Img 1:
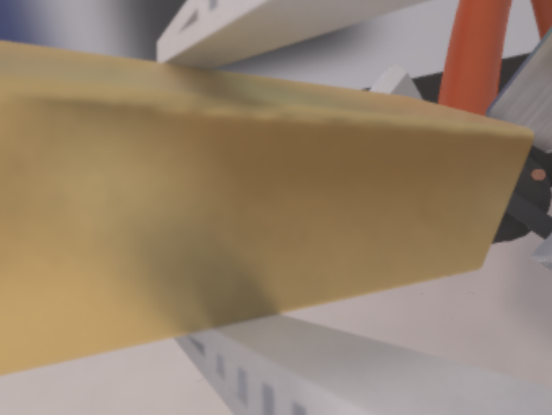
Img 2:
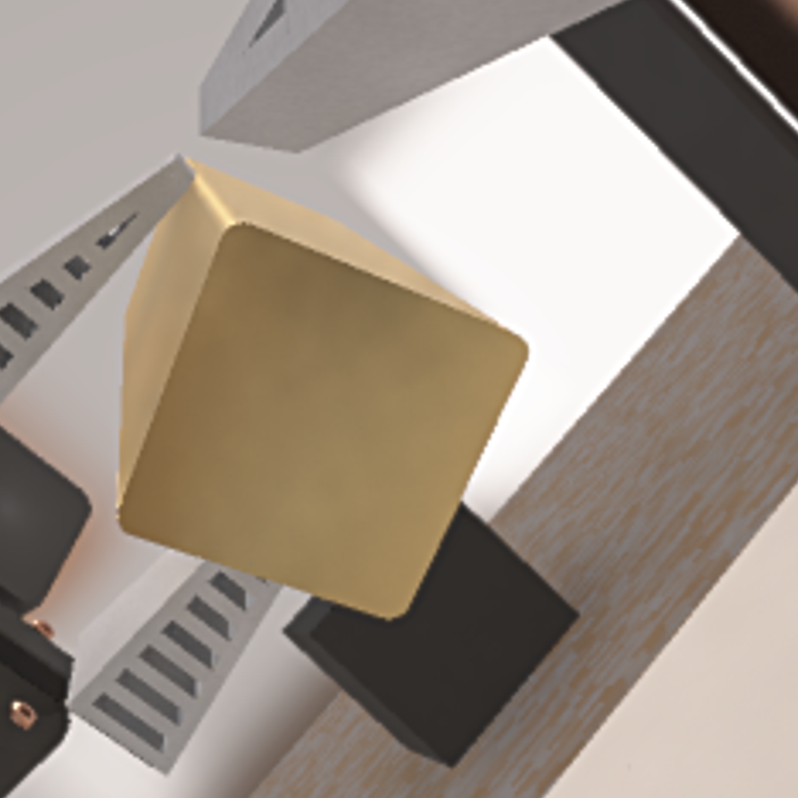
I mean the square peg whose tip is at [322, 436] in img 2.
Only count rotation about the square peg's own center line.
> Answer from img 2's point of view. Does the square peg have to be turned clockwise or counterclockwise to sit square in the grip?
clockwise
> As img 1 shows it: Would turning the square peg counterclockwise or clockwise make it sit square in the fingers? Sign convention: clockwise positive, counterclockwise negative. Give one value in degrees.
-21
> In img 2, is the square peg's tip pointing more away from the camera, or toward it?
toward
